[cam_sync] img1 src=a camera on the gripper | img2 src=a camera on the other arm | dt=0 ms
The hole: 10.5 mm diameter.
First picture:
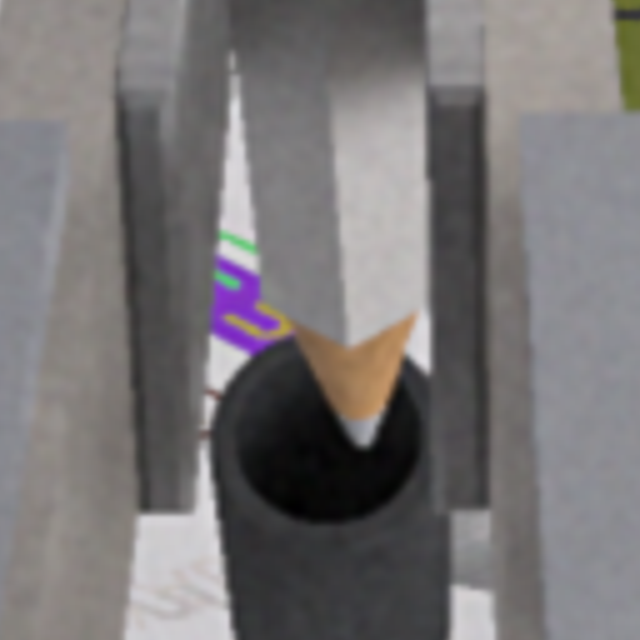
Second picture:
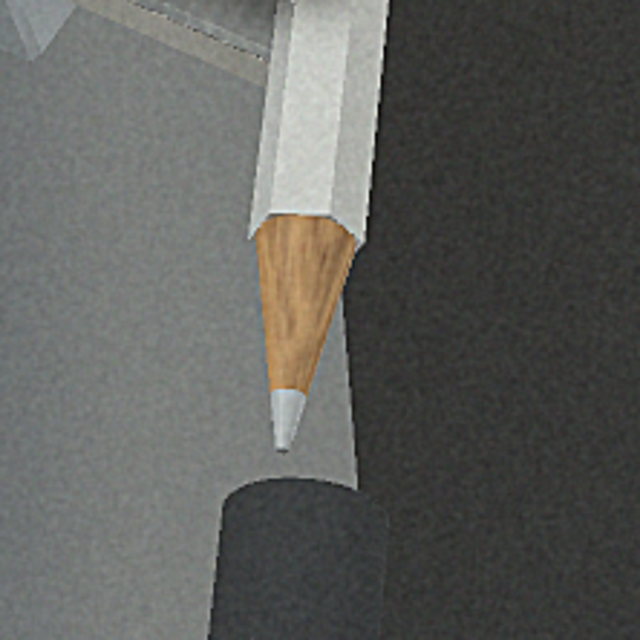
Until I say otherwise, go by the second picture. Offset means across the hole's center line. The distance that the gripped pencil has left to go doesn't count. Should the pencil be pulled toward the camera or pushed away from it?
pushed
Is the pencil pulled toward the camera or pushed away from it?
pulled
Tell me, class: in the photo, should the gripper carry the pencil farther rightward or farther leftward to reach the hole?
It should carry it farther rightward.
